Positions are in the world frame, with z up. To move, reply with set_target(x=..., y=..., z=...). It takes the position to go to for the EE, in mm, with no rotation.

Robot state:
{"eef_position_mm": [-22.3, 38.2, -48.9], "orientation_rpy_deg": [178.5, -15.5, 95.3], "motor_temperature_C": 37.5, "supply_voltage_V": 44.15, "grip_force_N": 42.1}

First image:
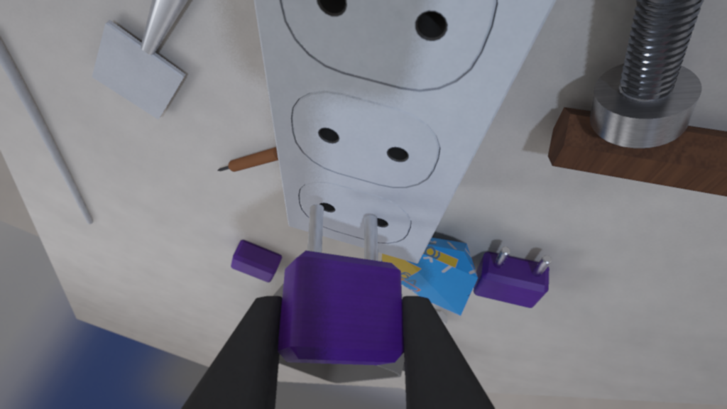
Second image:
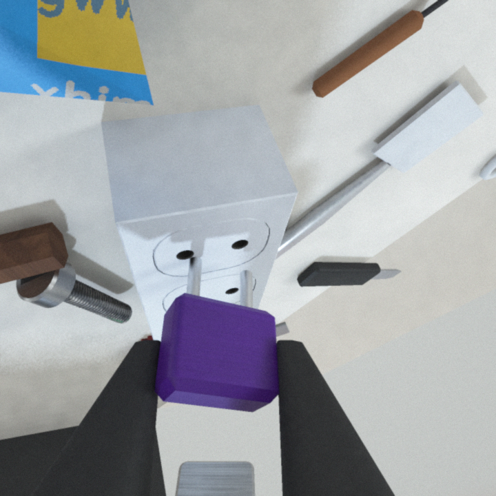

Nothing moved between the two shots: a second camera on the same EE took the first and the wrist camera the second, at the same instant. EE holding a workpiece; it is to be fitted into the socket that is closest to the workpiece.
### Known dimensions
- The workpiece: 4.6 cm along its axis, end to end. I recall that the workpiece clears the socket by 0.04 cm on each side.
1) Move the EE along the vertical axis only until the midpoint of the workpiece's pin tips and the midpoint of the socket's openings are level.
set_target(x=-22.3, y=38.2, z=-52.3)
